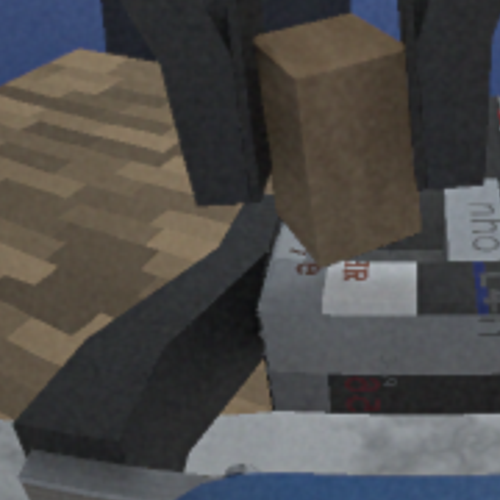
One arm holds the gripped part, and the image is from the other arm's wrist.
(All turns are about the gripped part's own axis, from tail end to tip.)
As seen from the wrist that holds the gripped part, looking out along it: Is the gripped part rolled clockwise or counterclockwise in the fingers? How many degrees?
counterclockwise, 27°
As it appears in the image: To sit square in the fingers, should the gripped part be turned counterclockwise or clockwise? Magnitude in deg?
clockwise, 27°
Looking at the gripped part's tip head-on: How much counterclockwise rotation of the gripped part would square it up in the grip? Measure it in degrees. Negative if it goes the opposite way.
27
